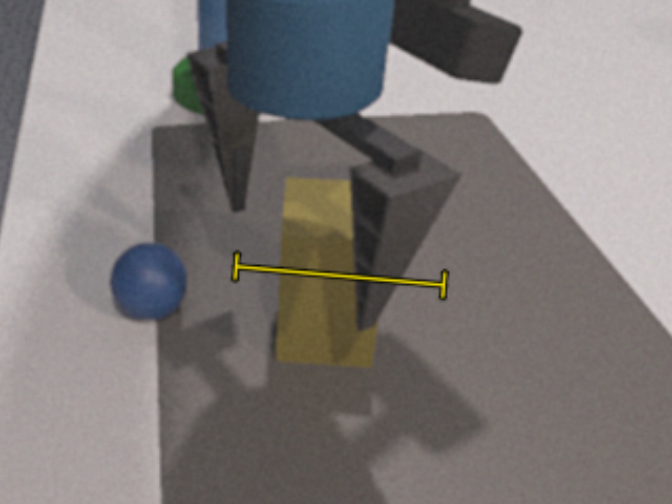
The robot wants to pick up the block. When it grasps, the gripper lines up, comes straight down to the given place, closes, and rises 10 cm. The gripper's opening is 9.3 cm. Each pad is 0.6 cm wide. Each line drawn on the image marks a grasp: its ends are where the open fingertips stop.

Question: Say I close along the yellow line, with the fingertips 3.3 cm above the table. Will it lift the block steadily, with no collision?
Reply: Yes.
